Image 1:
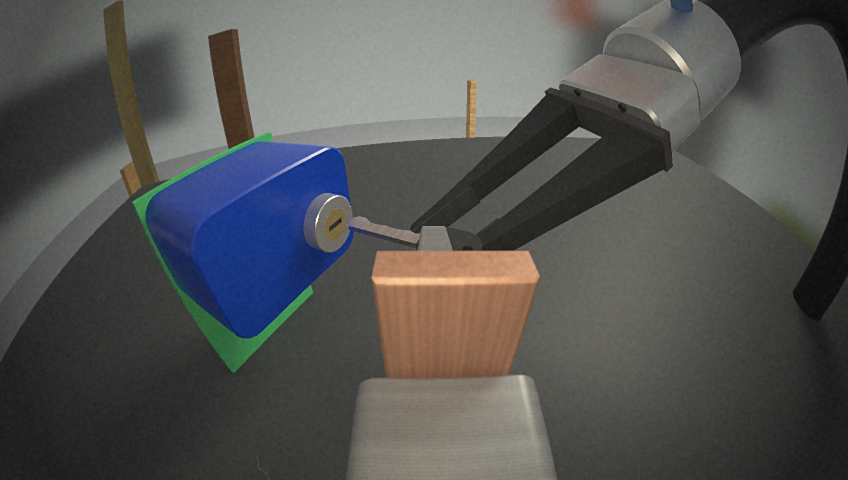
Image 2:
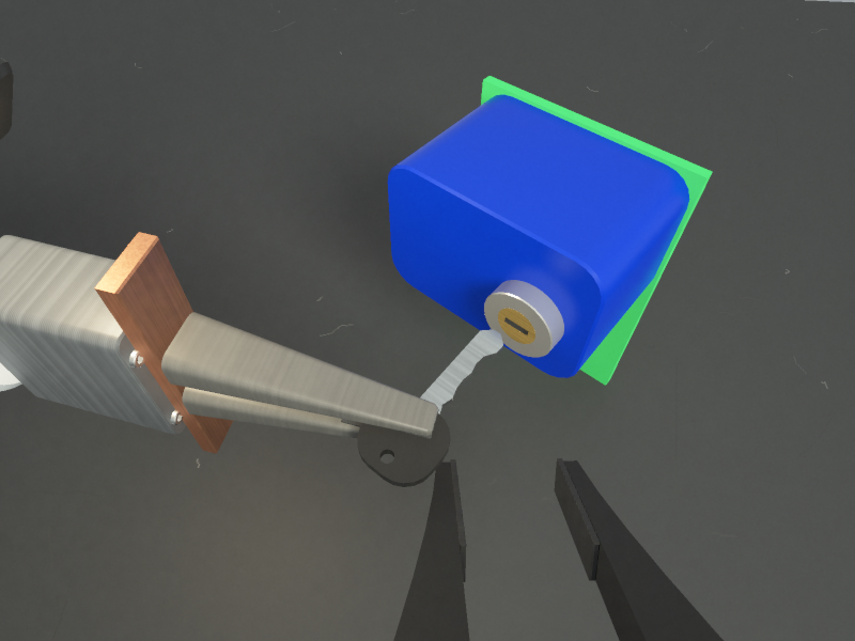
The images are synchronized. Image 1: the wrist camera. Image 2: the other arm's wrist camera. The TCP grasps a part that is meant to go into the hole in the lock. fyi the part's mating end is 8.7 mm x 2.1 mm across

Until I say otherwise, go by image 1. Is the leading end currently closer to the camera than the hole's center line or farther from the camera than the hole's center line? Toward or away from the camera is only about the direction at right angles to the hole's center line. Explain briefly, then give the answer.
Image 1: leading end at (348, 221), hole at (335, 224)
Image 2: leading end at (496, 333), hole at (516, 326)
Let g be the gap along the axis, d the offset away from image 1's camera, and s the offset downward in image 1
s ≈ -2.9 mm
In image 1 it looks 5.2 mm out along the axis: 0.79 g + 0.61 d + 0.01 s = 5.2
In image 2 it looks -2.8 mm across the axis (right is positive): 0.94 d - 0.35 s = -2.8
Solving: g = 9.8 mm, d = -4.1 mm
=> closer
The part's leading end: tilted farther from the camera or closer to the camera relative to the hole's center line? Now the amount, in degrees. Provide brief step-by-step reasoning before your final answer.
Leading end at (348, 221)
50 mm back along its center line: (460, 250)
If it were straight, that would be at (458, 250)
The difference has a component of 1.5 px farther from the camera
At about 0.69 px/mm, that's 1.5 / 0.69 = 2.2 mm
Its rear end leans asin(2.2 / 50) = 3° that way, so its leading end points closer to the camera
=> closer, 3°
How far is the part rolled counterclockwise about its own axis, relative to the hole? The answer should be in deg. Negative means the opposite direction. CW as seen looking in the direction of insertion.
-2
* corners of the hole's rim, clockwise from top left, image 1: (328, 227), (341, 217), (341, 222), (329, 231)
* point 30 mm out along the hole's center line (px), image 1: (391, 240)
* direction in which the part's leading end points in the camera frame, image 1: [-0.92, -0.24, 0.33]
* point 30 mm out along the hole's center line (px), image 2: (459, 386)
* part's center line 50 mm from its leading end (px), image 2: (393, 451)
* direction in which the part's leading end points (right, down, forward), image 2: [0.62, -0.63, 0.46]
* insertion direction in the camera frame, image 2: [0.65, -0.60, 0.47]
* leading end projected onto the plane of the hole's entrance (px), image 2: (514, 315)
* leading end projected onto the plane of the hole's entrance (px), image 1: (331, 216)
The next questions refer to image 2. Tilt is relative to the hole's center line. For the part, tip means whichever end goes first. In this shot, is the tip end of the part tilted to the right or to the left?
It's tilted to the left.
